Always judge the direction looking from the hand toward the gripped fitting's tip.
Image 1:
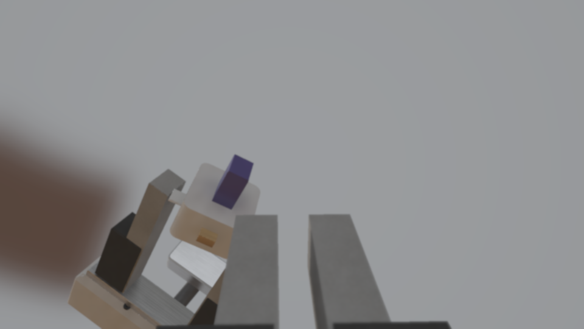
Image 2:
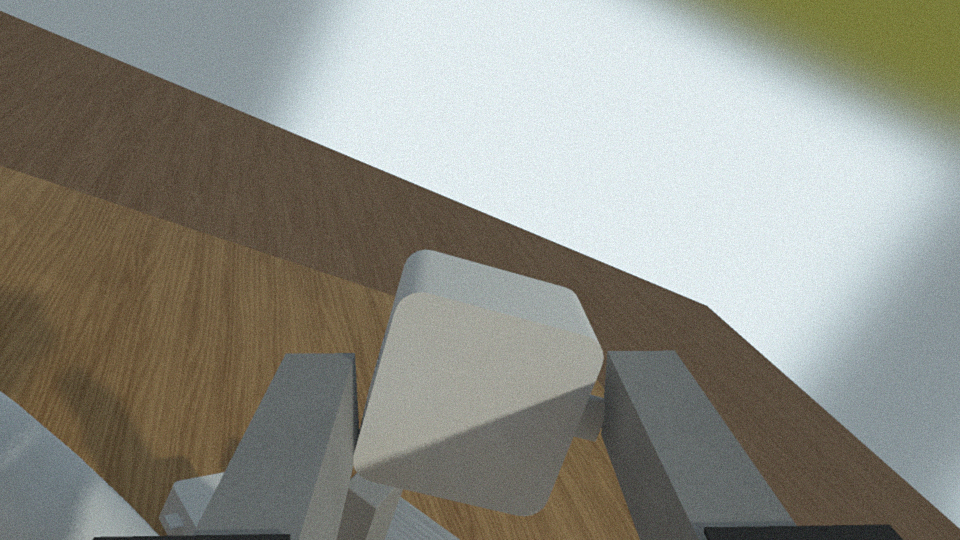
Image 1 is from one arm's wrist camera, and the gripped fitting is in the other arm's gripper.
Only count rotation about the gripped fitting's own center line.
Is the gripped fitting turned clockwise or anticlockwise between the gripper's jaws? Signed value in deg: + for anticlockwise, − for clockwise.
-17

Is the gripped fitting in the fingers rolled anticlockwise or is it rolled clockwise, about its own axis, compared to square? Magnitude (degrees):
Clockwise, 17°

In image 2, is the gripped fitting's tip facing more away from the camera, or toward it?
Away
